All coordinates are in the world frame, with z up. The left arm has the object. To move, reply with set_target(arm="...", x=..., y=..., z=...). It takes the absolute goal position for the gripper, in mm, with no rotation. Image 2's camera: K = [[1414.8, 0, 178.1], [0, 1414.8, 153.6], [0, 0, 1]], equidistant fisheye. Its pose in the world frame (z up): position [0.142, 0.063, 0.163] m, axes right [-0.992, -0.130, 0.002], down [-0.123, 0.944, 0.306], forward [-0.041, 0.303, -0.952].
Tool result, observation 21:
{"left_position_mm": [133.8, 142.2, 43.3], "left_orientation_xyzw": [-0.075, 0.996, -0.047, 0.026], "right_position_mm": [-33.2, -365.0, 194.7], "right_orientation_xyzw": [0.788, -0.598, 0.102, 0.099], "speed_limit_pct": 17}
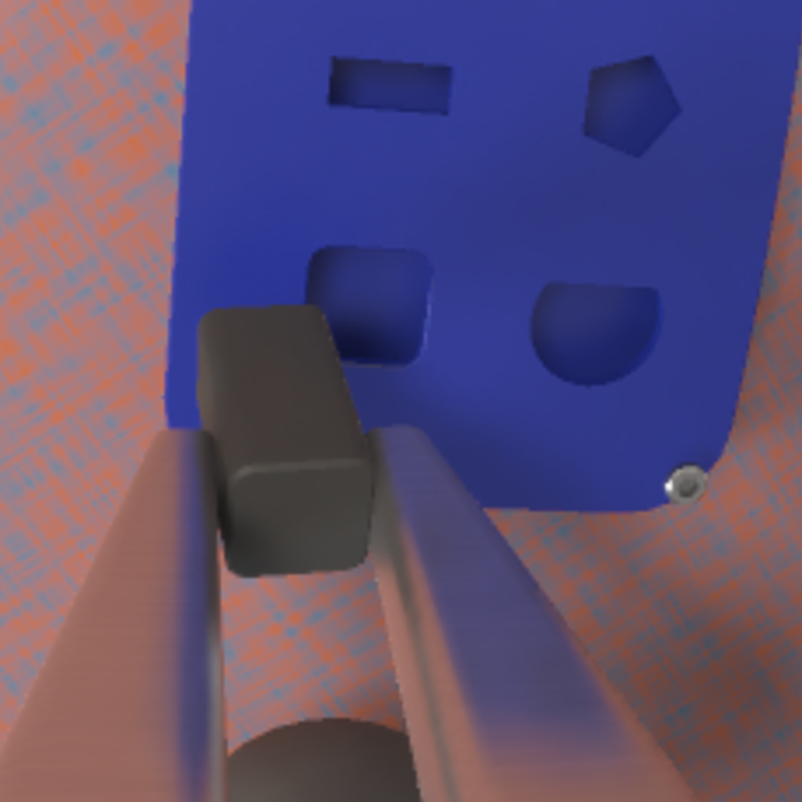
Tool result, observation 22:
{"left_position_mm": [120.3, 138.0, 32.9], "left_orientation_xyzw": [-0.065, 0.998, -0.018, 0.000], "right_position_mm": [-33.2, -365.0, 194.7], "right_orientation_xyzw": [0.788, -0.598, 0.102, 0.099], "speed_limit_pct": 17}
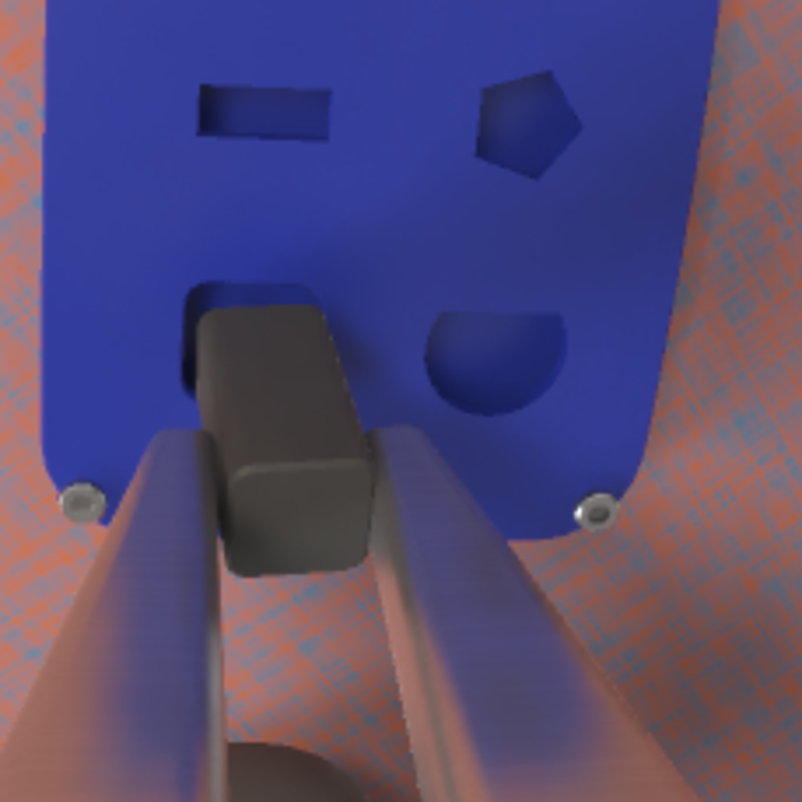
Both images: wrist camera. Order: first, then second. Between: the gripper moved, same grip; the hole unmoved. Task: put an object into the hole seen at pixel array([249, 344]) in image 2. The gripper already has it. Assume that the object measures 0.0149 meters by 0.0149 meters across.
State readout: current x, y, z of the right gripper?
[-33.2, -365.0, 194.7]
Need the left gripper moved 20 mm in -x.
set_target(arm="left", x=100.3, y=138.0, z=32.9)
